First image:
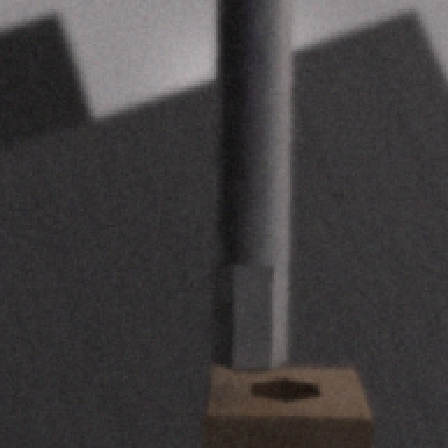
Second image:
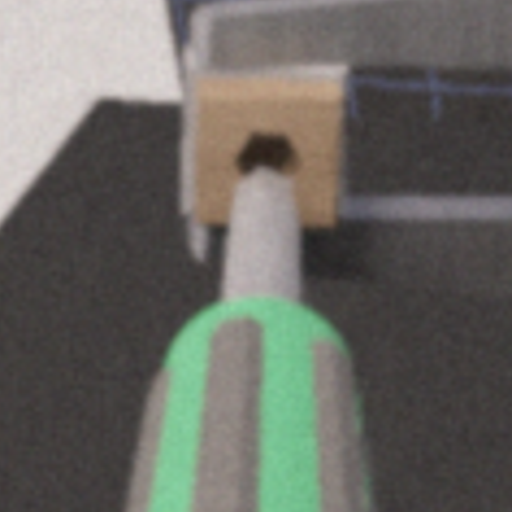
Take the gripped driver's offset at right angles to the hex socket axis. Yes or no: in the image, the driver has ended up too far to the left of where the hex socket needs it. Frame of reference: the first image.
Yes

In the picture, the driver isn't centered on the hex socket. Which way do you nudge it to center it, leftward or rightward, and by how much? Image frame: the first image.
Rightward, 3.5 mm

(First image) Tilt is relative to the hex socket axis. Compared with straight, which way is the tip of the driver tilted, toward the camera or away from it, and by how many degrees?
Toward the camera, 2.4°
